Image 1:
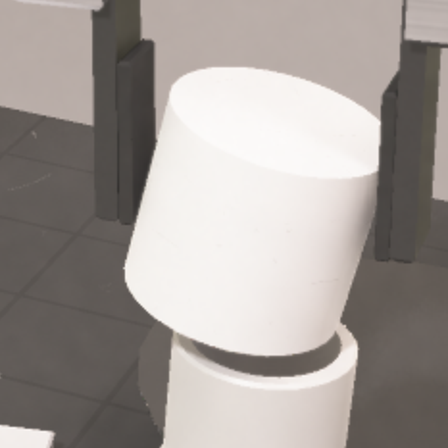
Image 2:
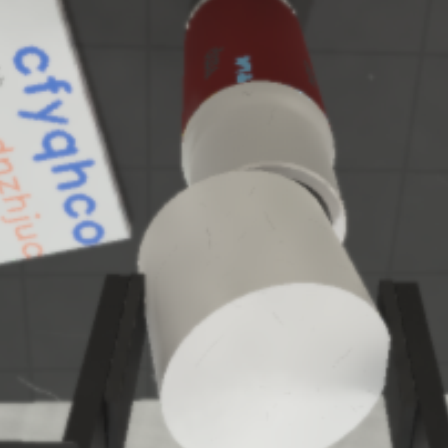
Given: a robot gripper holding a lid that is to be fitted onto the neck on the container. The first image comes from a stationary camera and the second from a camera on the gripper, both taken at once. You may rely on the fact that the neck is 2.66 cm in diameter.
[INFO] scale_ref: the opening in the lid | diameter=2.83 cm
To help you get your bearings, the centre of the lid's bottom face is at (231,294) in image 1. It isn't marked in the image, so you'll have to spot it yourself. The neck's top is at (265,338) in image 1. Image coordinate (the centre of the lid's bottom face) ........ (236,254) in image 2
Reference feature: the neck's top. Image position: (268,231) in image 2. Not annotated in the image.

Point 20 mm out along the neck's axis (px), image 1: (279,212)
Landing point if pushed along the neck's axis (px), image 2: (234,233)
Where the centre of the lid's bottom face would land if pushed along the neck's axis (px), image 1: (227,330)
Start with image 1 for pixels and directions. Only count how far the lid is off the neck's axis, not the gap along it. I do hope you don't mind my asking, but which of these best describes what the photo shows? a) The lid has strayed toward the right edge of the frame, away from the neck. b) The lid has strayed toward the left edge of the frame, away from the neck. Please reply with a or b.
b
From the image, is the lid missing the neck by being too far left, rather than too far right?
Yes
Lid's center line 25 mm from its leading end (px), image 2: (274,363)
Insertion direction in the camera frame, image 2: [-0.09, -0.44, 0.89]
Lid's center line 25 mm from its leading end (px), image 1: (276,141)
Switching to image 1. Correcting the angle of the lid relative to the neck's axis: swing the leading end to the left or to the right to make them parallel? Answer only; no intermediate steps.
Right
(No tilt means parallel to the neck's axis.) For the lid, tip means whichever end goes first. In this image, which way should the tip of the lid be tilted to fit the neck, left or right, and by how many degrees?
Right, 9 degrees
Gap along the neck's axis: 5.9 mm
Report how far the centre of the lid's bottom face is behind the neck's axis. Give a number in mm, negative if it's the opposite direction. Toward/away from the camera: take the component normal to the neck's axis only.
1.1
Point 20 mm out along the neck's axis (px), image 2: (278,311)
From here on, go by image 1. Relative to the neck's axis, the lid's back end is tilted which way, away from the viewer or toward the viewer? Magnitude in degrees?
Toward, 2 degrees
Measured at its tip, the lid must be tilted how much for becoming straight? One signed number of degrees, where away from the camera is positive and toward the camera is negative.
-2°
